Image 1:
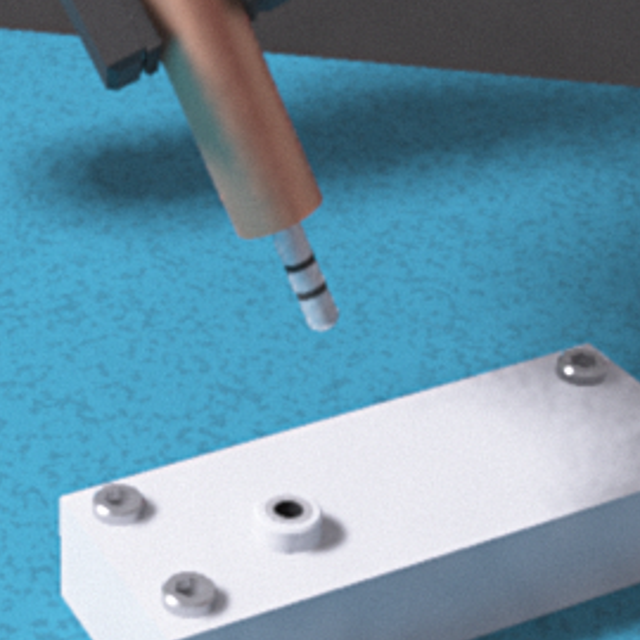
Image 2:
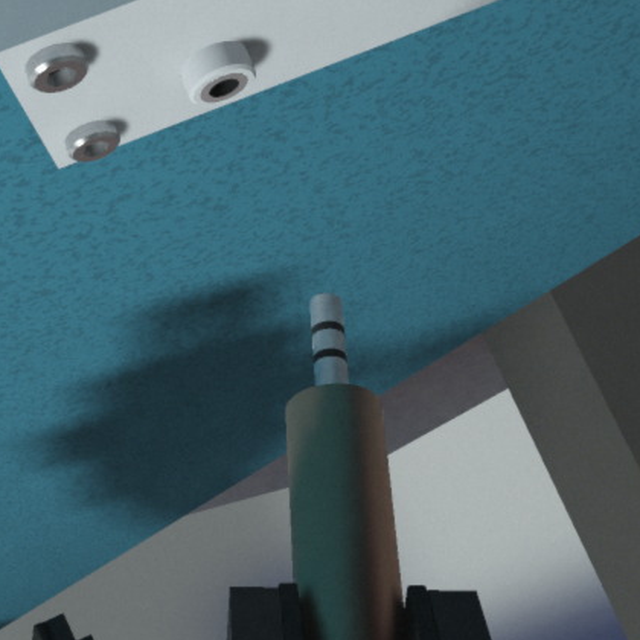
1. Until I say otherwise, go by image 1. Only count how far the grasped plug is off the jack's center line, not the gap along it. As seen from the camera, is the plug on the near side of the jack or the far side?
near
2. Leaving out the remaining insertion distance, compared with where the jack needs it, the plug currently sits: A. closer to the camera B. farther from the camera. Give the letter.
A
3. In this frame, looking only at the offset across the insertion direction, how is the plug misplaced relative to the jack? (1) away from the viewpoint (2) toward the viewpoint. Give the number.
2
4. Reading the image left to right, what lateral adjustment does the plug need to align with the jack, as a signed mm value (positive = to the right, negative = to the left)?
-2.3 mm
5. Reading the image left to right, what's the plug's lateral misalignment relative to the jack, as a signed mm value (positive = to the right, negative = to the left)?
+2.3 mm
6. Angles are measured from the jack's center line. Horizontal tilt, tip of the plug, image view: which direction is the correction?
Left
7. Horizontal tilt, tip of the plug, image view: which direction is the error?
Right
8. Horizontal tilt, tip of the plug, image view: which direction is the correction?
Left
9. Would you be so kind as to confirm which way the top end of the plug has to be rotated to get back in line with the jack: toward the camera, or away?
Toward
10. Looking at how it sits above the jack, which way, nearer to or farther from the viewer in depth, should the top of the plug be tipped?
Toward the viewer
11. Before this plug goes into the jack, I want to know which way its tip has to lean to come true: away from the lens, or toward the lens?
Away from the lens
